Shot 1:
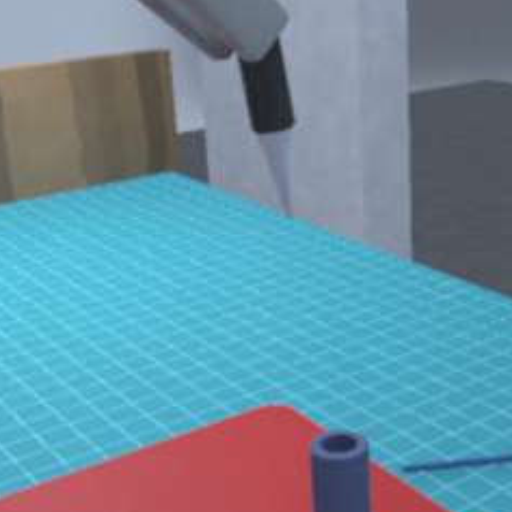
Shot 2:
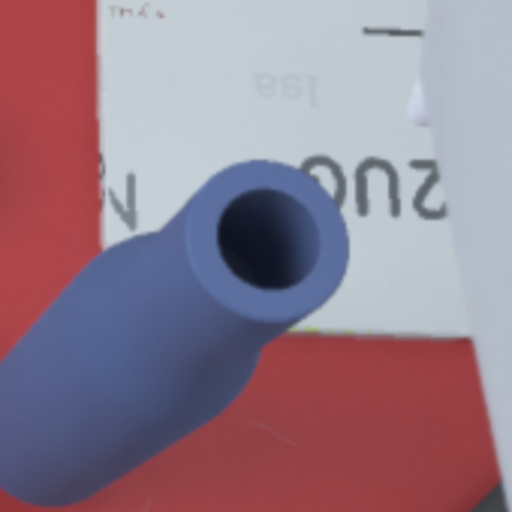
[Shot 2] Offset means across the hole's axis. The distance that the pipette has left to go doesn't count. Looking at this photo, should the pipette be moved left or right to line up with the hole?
It should be moved right.
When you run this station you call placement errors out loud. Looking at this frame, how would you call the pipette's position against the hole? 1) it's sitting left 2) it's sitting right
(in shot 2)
1
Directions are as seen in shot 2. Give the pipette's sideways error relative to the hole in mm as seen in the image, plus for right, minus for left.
-8.7 mm
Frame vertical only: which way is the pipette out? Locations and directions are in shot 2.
Toward the bottom
